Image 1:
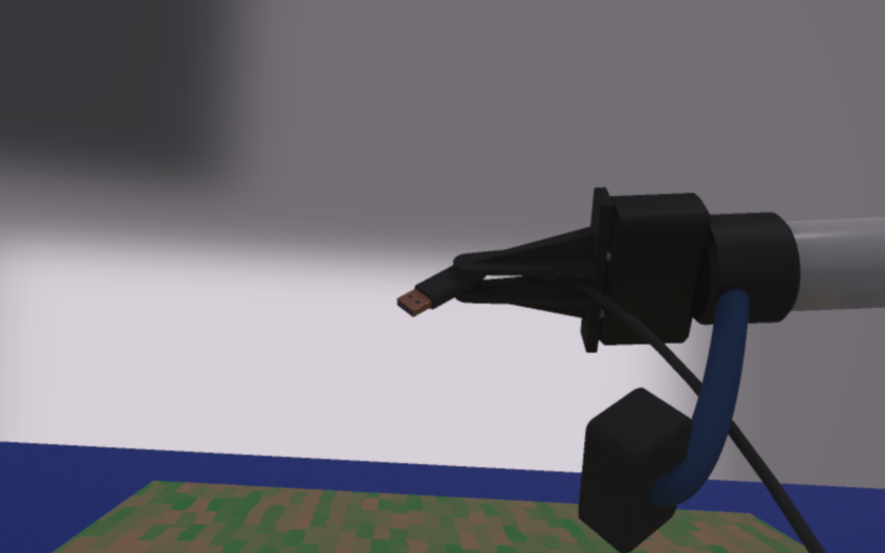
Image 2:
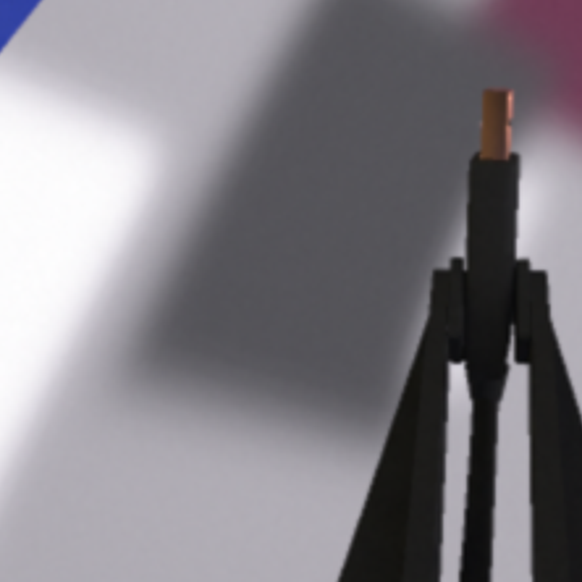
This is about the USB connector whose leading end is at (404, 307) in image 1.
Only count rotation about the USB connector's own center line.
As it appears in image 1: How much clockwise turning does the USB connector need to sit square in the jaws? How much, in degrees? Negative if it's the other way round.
-4.8

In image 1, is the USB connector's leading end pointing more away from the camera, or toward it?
Toward

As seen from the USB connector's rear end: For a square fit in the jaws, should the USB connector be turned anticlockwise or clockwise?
Clockwise
